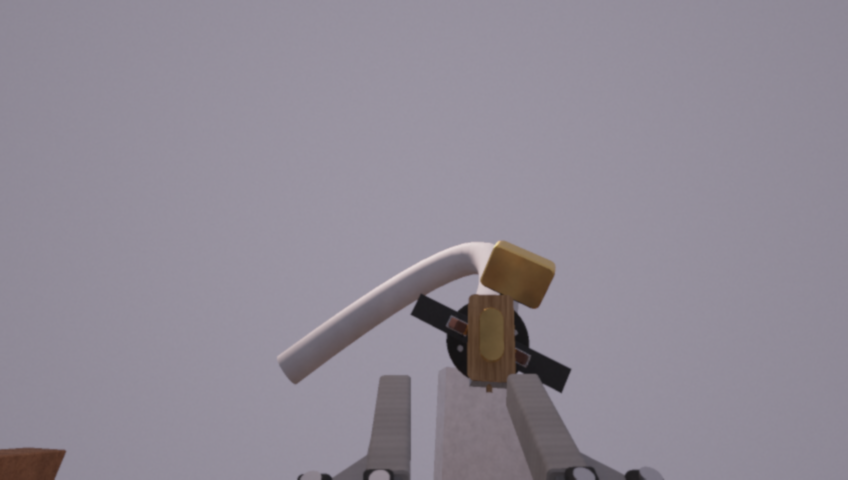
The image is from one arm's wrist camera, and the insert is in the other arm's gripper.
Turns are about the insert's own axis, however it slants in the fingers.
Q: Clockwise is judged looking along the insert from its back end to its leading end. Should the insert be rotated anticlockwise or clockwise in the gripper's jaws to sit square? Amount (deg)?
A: anticlockwise, 24°
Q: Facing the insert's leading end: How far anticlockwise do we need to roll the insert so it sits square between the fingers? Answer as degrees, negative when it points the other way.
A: -24
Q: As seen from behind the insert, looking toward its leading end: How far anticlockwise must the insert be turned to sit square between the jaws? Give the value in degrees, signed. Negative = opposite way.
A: 24
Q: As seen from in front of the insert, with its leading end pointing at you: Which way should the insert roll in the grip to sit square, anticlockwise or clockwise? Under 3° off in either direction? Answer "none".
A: clockwise
